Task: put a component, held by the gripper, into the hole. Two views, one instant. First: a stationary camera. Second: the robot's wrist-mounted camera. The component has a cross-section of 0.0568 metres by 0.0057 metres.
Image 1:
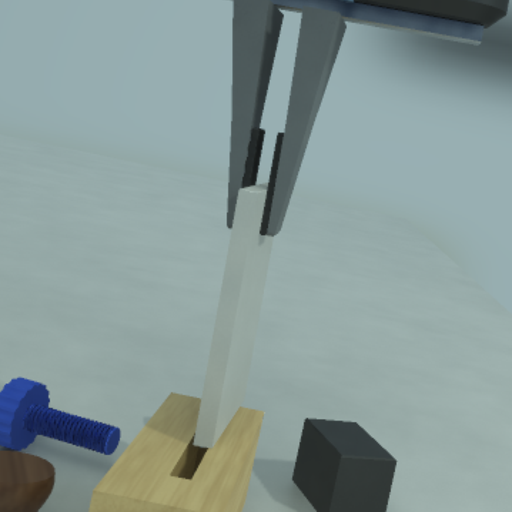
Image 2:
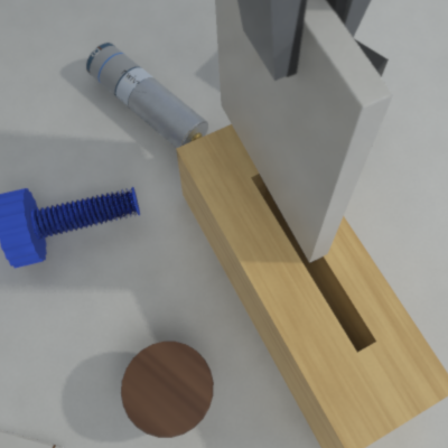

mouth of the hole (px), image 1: [198, 445]
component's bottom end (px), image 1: [220, 421]
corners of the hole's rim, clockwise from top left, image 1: [205, 416], [223, 420], [191, 480], [169, 475]
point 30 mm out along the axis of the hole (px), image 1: [219, 347]
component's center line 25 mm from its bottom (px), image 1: [234, 346]
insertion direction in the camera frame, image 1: [-0.21, 0.98, 0.03]
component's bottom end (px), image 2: [271, 175]
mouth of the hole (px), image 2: [309, 254]
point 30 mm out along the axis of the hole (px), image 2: [327, 211]
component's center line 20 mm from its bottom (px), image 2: [274, 141]
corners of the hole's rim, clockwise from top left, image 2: [250, 177], [268, 169], [376, 341], [357, 352]
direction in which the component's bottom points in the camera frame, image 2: [0.00, 0.42, 0.91]
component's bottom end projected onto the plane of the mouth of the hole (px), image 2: [271, 176]
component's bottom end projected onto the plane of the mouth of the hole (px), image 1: [220, 421]
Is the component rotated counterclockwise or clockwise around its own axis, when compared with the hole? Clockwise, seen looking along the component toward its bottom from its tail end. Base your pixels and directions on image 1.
clockwise
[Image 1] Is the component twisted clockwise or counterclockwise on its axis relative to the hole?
clockwise
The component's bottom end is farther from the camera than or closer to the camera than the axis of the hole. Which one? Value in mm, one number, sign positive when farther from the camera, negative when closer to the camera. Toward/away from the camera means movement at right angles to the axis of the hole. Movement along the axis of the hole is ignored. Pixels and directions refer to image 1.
+25.8
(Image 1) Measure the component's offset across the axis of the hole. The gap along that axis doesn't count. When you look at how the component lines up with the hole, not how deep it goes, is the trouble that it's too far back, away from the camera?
Yes
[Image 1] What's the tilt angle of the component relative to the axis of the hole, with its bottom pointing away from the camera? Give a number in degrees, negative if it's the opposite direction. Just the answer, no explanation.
0
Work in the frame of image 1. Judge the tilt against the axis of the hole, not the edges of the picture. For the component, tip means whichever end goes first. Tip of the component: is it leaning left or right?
Right.
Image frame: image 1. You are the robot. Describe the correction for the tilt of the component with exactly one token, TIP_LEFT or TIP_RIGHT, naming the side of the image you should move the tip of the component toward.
TIP_LEFT
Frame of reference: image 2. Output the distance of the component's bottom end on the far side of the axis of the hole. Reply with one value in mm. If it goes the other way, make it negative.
+20.7
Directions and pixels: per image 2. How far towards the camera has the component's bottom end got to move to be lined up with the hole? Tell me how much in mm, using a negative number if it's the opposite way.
+20.7
